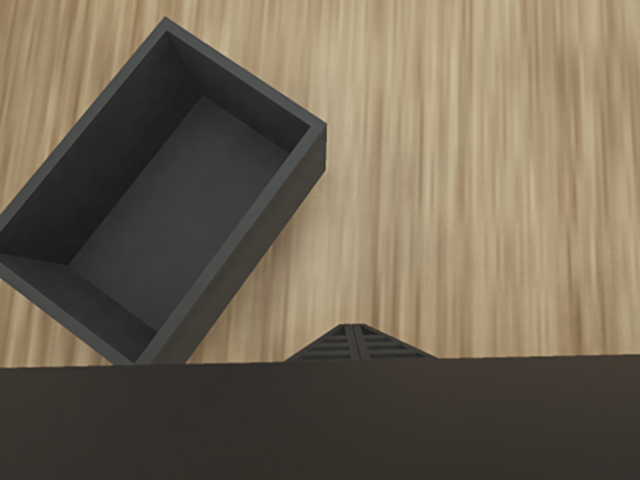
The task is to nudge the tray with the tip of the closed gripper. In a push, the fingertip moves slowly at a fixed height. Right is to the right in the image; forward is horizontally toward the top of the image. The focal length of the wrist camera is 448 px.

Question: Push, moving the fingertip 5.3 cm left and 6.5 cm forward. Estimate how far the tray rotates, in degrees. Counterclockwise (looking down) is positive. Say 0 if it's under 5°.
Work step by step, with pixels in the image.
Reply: The push goes from [351, 329] to [205, 148].
In the image, it goes mostly up.
The center of mass is at [180, 207]. Projected to the push's height, it's at [162, 194].
The push's line passes right of the center of mass.
Pushing up, right of the center of mass, turns it counterclockwise.
Answer: 28

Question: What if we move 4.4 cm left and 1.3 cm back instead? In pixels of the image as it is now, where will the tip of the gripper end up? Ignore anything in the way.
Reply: [221, 367]

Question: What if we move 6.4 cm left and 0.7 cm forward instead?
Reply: [165, 309]

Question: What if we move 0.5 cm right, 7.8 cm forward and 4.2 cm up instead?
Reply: [376, 47]

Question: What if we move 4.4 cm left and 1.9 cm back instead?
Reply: [219, 385]
